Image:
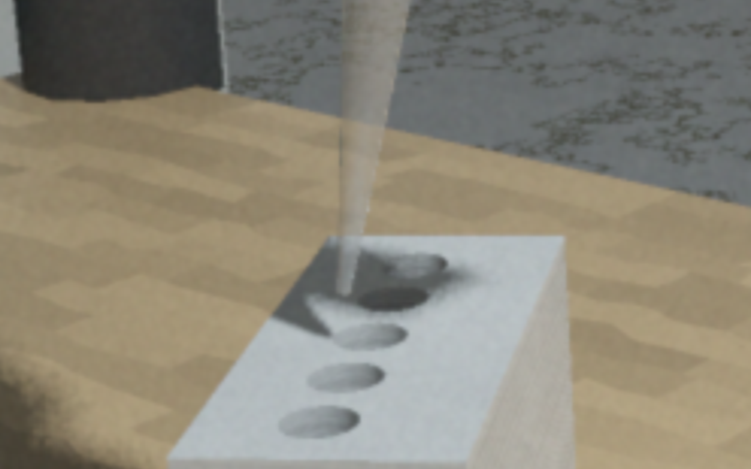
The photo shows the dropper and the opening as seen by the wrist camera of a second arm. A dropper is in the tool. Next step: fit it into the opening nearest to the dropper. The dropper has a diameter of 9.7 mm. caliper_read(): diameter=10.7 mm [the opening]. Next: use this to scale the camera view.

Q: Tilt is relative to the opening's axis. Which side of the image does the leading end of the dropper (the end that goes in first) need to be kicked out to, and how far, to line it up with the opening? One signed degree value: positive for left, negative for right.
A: -9.5°
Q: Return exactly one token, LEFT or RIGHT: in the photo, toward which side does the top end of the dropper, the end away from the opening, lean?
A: RIGHT
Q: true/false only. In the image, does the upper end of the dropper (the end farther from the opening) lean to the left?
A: false
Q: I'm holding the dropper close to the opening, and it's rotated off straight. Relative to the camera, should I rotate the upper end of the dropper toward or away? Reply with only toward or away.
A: away
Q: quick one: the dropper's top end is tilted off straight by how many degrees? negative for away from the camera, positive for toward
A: +9.3°
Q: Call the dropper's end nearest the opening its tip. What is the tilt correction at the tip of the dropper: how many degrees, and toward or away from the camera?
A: 9.3° toward the camera
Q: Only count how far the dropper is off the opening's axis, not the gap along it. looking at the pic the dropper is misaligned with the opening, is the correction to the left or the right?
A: to the right
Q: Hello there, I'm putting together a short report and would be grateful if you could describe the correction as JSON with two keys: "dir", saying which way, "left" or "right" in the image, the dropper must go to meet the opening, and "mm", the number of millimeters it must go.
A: {"dir": "right", "mm": 3.3}
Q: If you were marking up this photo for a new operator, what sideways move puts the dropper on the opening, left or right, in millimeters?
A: Right, 3.3 mm
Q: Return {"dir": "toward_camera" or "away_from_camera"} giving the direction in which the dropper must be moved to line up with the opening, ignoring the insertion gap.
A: {"dir": "away_from_camera"}
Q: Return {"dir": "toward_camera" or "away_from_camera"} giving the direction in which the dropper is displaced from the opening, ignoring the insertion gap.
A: {"dir": "toward_camera"}
